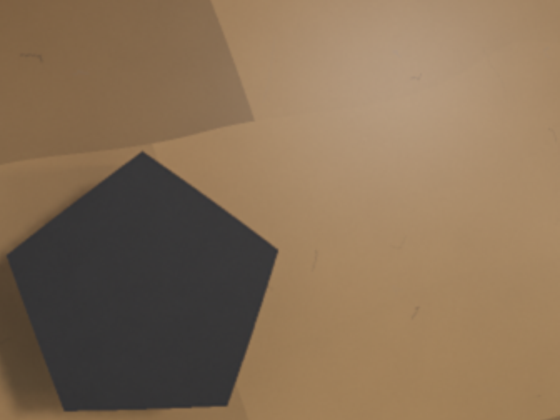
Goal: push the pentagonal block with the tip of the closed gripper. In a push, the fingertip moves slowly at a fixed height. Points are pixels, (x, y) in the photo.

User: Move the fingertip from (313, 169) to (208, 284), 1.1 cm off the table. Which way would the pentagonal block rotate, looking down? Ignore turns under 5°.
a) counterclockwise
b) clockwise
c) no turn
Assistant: b
